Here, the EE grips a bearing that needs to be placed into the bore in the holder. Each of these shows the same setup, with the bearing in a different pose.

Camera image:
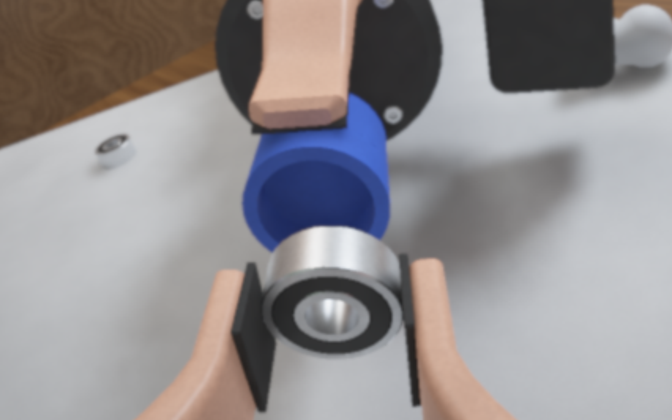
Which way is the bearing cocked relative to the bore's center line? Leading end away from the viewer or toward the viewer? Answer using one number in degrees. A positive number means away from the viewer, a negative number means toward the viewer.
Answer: -3.2

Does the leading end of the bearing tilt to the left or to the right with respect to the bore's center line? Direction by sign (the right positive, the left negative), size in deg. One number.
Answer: 0.1

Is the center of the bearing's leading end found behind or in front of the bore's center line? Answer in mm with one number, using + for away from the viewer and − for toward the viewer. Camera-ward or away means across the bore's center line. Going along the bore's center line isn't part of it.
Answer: -1.0

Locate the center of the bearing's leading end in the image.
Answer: (334, 276)

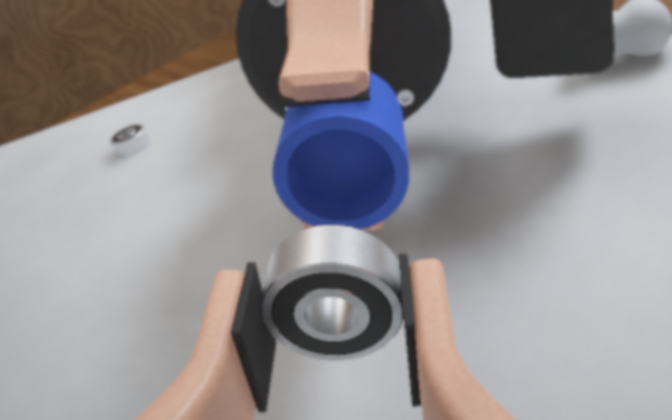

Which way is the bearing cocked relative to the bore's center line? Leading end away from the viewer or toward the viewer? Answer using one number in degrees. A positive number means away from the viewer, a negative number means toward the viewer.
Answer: 0.0

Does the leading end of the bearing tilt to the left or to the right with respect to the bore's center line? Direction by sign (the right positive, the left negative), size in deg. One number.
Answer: 0.0

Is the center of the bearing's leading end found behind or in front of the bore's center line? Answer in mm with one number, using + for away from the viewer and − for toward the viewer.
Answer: 0.0

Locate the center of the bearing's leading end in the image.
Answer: (334, 277)

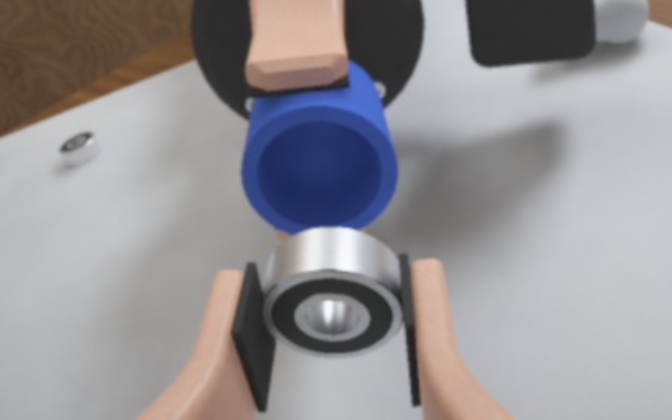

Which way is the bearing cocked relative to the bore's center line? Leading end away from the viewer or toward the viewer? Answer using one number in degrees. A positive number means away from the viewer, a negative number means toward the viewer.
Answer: -5.2

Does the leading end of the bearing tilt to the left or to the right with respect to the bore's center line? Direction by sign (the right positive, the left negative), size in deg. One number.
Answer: 4.6

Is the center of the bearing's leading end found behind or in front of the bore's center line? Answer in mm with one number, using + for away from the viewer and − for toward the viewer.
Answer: 7.9

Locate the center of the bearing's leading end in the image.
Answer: (333, 276)

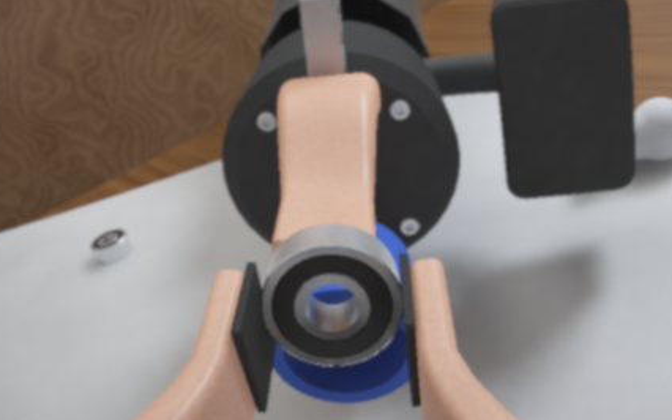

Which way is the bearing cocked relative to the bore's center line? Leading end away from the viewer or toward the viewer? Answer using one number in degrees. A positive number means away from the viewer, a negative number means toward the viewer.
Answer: 9.8

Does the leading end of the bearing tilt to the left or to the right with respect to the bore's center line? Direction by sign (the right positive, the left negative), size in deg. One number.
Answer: -1.0

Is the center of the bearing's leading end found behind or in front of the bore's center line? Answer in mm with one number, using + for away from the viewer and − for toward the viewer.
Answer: -15.2

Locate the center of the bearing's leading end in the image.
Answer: (332, 283)

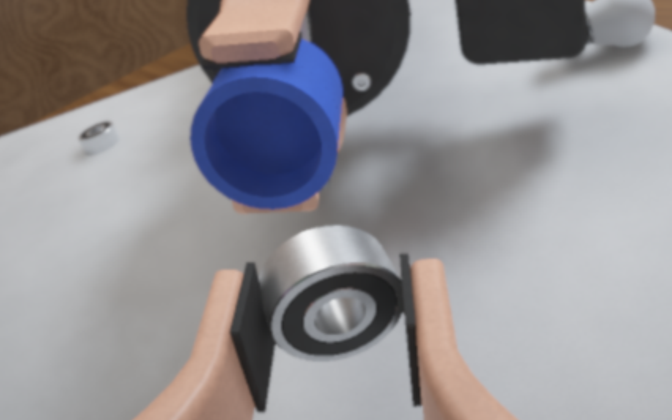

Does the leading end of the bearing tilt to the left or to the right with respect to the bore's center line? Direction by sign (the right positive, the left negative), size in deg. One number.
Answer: -18.9

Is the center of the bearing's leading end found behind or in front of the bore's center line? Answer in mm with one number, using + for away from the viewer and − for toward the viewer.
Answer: 8.0

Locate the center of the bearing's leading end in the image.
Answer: (323, 278)

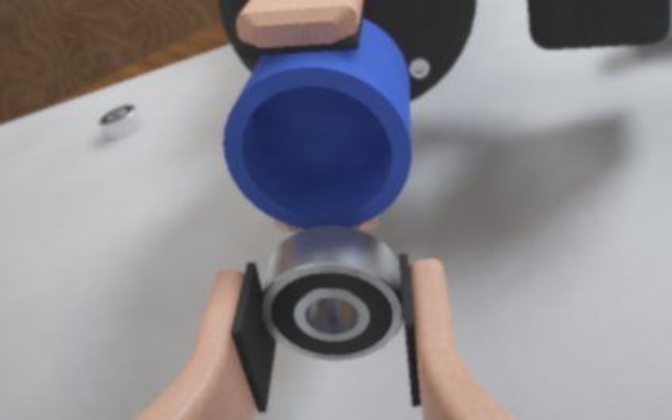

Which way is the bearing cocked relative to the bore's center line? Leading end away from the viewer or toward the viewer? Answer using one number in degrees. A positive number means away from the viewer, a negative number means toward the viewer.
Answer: 0.8

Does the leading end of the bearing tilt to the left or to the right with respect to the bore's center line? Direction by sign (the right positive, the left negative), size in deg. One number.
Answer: -2.8

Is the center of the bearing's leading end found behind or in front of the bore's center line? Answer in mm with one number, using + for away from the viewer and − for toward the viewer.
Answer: 19.4

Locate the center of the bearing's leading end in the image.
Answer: (334, 277)

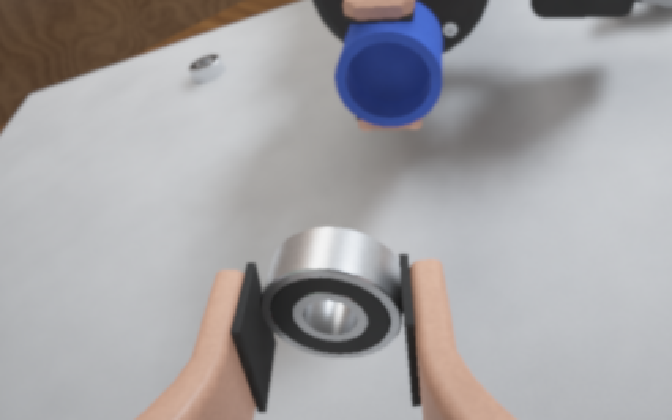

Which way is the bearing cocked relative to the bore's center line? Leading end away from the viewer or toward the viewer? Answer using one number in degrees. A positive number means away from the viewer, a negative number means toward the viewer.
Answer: 0.0

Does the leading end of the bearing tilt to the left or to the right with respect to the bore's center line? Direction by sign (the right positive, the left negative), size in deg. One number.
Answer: -0.6

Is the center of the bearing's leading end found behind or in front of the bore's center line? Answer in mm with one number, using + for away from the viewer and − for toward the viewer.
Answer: -1.3

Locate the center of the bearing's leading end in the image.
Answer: (337, 276)
